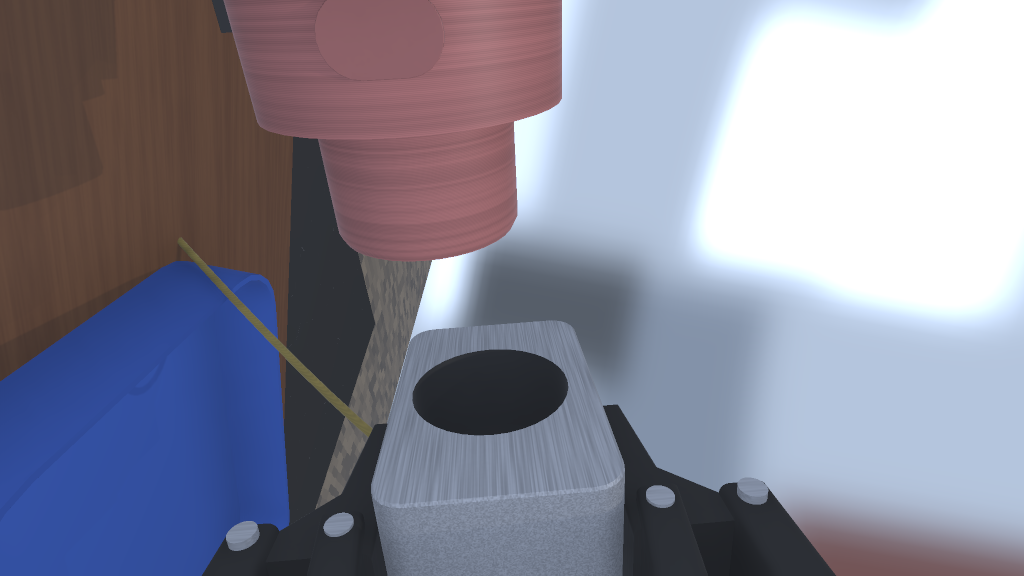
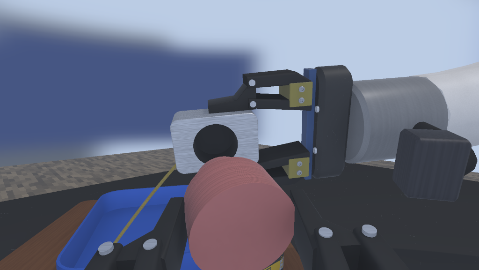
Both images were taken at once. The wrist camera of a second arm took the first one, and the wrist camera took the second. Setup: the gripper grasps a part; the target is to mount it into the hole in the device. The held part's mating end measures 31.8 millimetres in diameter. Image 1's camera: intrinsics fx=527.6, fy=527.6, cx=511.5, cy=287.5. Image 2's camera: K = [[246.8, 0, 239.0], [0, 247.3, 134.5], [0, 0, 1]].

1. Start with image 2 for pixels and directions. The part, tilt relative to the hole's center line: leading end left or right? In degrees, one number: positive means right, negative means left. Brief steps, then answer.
Leading end at (221, 180)
30 mm back along its center line: (234, 209)
If it were straight, that would be at (226, 211)
The difference has a component of 8.5 px right
At about 2.08 px/mm, that's 8.5 / 2.08 = 4.1 mm
Its back end leans asin(4.1 / 30) = 8° that way, so its leading end points left
=> -8
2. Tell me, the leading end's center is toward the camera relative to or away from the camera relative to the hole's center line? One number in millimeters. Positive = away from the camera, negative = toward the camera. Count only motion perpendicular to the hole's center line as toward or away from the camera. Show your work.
Image 2: leading end at (221, 180), hole at (215, 145)
Image 1: leading end at (430, 223), hole at (490, 386)
Let g be the gap along the axis, d the offset away from image 2's camera, and s the offset to the right in image 2
s ≈ -0.7 mm
In image 2 it looks 20.7 mm out along the axis: 0.37 g + 0.93 d = 20.7
In image 1 it looks 29.9 mm out along the axis: 0.85 g - 0.02 d - 0.53 s = 29.9
Solving: g = 34.9 mm, d = 8.4 mm
=> 8.4
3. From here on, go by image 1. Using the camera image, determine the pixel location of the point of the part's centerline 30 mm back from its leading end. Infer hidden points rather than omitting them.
(406, 42)
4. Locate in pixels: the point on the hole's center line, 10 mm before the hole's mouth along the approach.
(486, 343)
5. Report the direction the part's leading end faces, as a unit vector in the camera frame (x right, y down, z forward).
[0.05, 0.87, 0.49]
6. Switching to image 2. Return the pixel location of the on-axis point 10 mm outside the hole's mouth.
(216, 150)
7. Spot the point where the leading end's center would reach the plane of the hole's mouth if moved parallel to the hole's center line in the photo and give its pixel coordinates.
(216, 156)
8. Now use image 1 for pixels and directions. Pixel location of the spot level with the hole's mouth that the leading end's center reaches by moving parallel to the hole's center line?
(450, 389)
